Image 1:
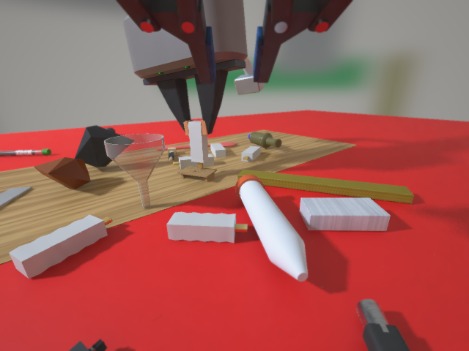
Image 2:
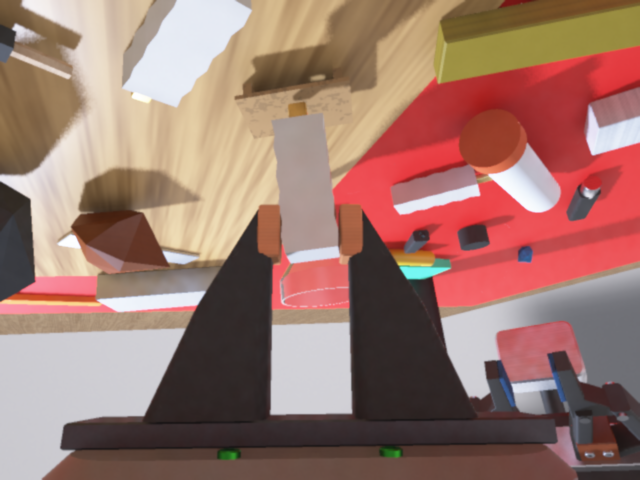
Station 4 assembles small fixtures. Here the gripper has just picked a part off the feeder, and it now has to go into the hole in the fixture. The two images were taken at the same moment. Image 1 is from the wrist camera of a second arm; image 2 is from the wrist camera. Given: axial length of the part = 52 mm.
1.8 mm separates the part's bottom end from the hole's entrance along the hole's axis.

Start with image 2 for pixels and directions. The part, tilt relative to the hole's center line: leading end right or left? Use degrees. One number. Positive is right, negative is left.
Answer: 0

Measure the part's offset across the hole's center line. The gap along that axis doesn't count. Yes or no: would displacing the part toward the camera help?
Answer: No

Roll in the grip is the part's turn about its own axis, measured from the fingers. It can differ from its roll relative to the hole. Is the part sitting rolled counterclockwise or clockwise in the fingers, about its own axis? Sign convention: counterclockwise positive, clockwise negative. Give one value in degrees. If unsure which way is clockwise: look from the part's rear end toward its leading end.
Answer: 6

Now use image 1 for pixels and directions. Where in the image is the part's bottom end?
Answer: (200, 167)

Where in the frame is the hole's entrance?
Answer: (196, 171)

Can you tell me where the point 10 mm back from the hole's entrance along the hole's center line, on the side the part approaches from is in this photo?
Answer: (195, 162)

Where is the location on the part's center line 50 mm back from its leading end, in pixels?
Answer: (197, 123)

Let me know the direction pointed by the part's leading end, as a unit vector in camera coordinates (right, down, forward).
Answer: [0.01, 0.94, 0.35]

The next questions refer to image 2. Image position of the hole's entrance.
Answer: (297, 115)

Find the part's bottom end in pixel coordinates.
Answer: (297, 105)

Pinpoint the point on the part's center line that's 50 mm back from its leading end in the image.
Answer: (312, 247)

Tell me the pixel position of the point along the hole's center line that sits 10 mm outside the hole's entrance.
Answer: (300, 140)

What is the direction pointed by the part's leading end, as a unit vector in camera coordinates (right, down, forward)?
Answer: [-0.11, -0.94, 0.32]

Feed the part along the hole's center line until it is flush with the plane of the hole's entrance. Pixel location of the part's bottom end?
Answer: (296, 101)

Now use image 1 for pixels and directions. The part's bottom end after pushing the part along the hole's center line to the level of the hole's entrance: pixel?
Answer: (200, 169)
